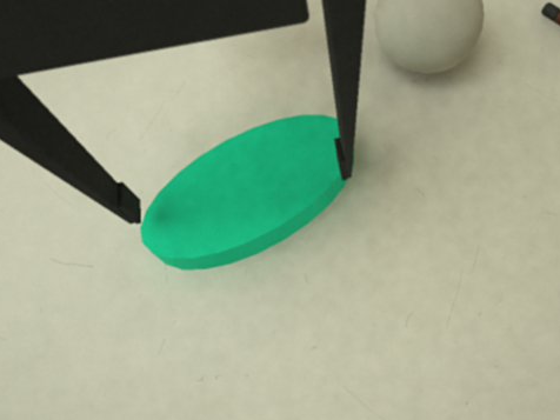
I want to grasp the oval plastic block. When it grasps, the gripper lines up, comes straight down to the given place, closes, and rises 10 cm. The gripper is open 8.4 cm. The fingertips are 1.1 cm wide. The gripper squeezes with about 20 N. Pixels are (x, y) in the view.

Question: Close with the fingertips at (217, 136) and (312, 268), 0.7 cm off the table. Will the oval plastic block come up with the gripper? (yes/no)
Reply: yes
